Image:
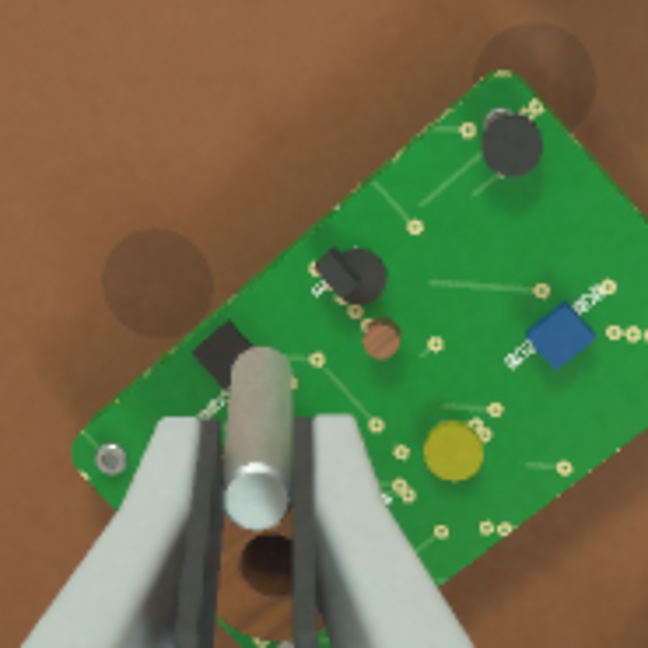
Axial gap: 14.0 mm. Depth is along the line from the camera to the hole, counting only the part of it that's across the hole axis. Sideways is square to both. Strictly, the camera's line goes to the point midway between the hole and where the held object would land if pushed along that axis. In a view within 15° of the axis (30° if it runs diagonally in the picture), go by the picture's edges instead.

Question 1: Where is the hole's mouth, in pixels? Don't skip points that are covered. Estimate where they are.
[272, 567]
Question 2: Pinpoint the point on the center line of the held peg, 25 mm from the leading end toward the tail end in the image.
[257, 478]
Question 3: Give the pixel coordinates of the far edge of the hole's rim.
[260, 595]
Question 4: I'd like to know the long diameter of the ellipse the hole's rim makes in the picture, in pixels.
68 px
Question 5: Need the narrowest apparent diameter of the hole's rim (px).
62 px
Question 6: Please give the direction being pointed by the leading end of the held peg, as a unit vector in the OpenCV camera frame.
[0.01, -0.28, 0.96]
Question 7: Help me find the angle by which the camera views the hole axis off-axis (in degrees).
28.0°
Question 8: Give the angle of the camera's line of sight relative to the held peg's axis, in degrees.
24.2°
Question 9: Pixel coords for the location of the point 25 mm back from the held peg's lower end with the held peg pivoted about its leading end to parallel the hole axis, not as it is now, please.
[221, 456]
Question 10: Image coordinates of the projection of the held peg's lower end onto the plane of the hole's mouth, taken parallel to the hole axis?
[280, 336]
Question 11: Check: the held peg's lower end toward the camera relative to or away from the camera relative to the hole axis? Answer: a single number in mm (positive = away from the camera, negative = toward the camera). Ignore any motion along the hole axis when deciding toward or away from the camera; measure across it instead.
-29.5
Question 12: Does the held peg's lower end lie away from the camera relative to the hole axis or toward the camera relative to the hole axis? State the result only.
toward
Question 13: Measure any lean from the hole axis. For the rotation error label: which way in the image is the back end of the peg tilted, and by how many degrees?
Right, 9.5°
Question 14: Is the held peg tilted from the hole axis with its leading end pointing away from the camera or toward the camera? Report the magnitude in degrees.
toward, 1.9°
